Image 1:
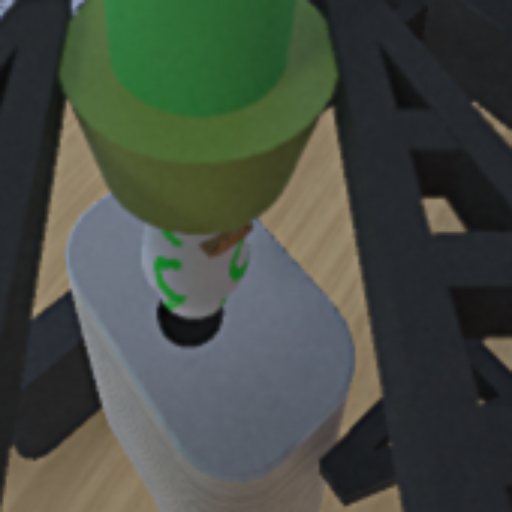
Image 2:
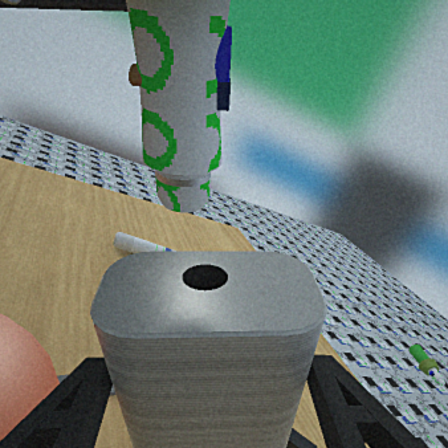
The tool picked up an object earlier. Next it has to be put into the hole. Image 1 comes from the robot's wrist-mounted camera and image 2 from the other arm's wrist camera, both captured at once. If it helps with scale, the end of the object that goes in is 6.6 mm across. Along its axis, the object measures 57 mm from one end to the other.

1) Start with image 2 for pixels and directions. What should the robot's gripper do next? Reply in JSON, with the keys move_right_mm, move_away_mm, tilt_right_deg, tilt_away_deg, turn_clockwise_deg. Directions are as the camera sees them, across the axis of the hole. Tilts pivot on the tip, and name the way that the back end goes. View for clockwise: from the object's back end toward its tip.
{"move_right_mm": 2.5, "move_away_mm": -1.1, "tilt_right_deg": -2, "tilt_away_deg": 4, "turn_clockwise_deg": 0}
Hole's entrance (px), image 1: x=190, y=312
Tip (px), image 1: x=194, y=287
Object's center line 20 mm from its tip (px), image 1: x=197, y=139
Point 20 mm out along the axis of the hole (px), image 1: x=182, y=203
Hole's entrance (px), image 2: x=205, y=276
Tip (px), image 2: x=183, y=202
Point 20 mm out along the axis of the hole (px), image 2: x=202, y=121
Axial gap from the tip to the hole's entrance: 10.7 mm
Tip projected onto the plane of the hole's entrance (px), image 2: x=187, y=272
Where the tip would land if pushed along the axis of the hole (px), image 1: x=197, y=340
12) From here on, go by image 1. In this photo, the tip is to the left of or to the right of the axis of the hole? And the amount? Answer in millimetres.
0.5 mm right
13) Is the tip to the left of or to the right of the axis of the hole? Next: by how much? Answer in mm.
0.5 mm right
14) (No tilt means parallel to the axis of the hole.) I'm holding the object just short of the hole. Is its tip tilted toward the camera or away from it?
Toward the camera.
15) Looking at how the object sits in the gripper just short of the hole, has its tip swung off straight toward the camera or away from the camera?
Its tip has swung 4° toward the camera.
